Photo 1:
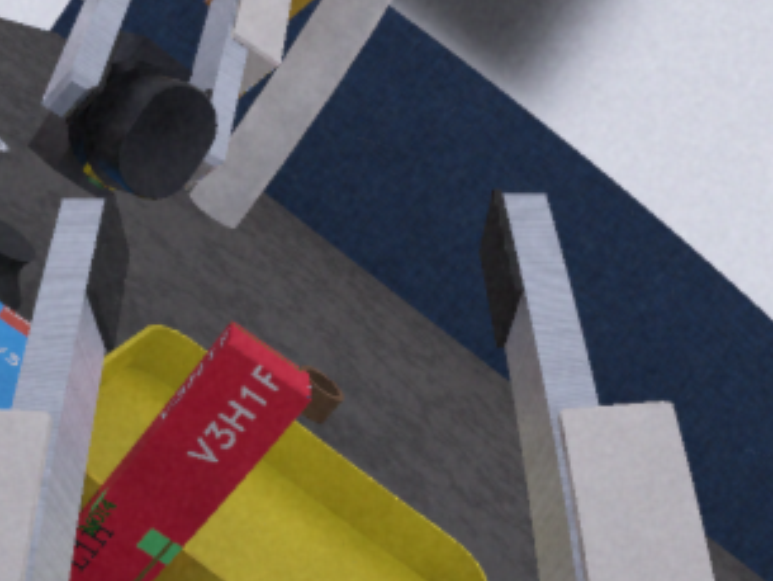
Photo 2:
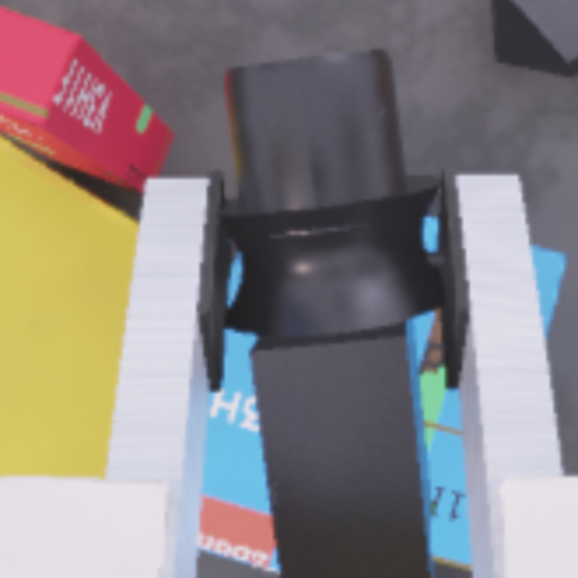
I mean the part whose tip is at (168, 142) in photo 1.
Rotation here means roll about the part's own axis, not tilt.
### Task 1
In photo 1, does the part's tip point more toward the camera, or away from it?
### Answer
toward

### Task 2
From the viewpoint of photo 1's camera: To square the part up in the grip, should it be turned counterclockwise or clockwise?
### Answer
counterclockwise

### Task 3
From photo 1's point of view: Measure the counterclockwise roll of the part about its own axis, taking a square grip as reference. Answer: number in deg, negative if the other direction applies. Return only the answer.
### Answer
-4
